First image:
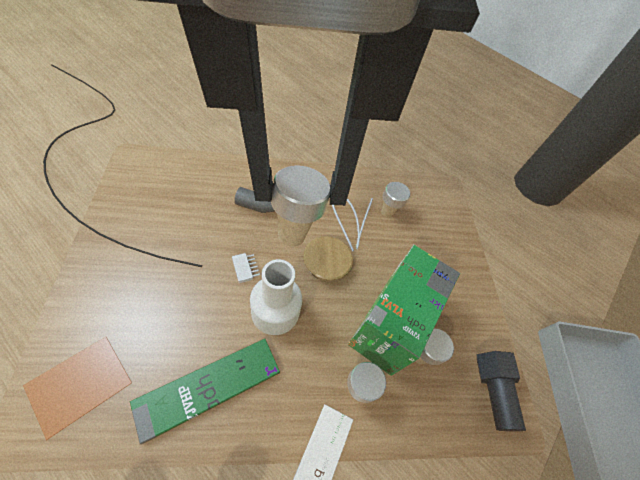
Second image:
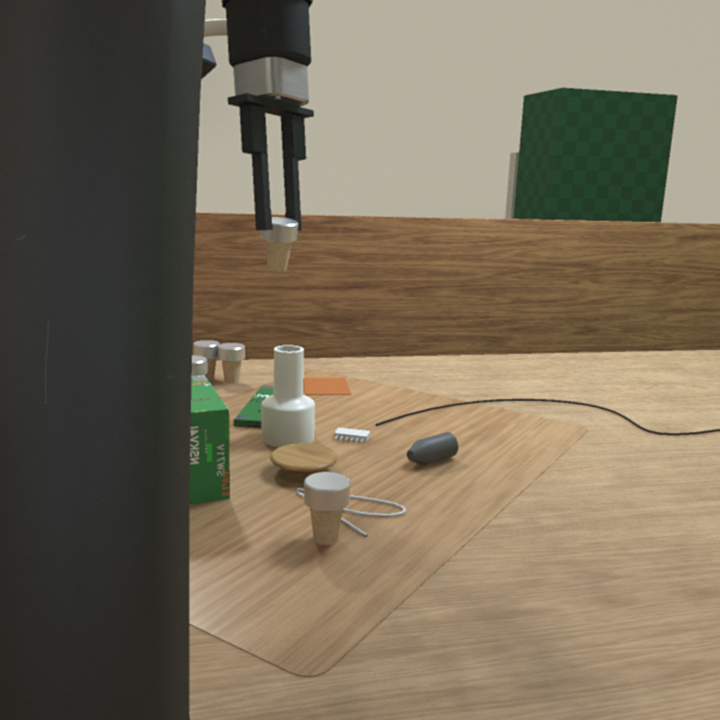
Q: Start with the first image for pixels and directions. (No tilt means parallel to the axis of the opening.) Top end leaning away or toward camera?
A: away
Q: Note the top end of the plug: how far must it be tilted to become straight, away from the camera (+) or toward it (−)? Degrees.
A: -8°
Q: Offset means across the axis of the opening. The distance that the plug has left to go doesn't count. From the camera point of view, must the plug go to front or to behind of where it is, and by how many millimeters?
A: To behind, 9.9 mm
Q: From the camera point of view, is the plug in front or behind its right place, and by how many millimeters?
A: In front, 9.9 mm
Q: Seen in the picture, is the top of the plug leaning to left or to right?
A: right
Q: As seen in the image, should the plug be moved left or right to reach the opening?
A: Left
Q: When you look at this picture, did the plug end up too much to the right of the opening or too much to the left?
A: right
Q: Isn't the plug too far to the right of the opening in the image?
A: Yes
